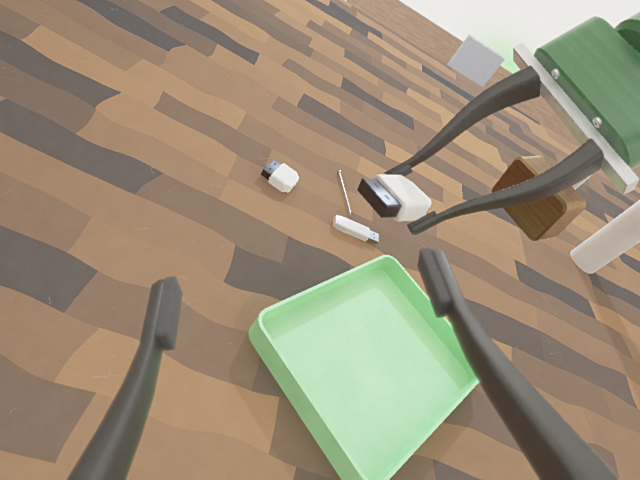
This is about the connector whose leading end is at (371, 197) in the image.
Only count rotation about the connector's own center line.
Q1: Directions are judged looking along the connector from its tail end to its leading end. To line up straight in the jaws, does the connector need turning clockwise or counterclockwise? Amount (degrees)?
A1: counterclockwise, 16 degrees
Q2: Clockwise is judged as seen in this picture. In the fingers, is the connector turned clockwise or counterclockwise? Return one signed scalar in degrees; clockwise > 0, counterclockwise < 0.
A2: -16
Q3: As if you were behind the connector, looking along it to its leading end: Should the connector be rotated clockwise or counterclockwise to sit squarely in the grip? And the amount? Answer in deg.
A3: counterclockwise, 16 degrees
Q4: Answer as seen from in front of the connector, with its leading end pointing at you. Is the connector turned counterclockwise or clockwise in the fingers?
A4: counterclockwise
